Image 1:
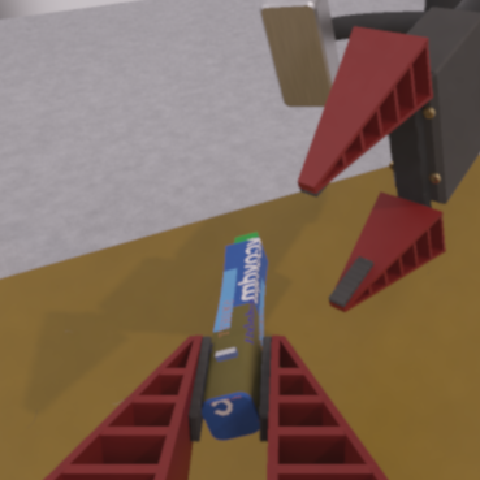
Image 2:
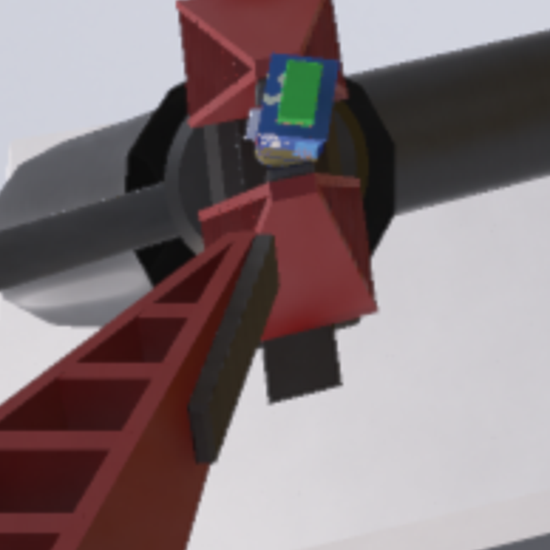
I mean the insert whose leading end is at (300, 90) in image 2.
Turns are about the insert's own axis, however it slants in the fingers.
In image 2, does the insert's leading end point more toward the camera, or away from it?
toward
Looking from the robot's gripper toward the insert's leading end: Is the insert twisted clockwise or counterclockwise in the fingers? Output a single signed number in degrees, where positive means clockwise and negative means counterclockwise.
-17
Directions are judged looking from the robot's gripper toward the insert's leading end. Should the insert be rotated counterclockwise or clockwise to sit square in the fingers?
clockwise
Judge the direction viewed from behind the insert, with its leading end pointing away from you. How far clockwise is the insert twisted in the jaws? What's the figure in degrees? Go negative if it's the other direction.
-17
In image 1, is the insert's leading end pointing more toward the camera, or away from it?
away
